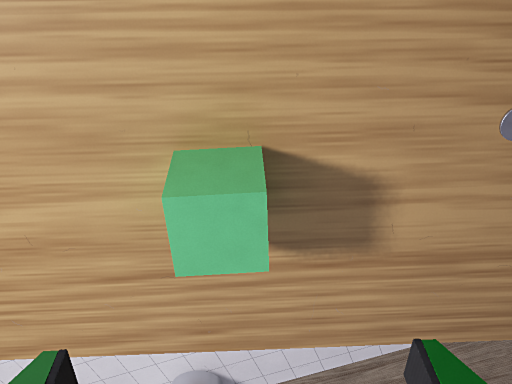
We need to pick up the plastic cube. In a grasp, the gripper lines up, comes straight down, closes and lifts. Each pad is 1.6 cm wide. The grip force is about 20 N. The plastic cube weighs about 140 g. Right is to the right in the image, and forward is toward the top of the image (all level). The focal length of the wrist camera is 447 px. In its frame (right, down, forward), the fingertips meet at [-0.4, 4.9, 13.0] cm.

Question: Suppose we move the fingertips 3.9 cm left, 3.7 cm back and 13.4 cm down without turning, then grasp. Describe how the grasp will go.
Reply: A finger hits the plastic cube on the way in.

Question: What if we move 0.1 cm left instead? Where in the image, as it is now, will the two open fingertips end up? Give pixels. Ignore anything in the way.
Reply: [70, 366] and [403, 356]

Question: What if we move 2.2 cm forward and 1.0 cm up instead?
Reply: [41, 342] and [436, 330]

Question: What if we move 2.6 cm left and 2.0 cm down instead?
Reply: [12, 316] and [310, 308]
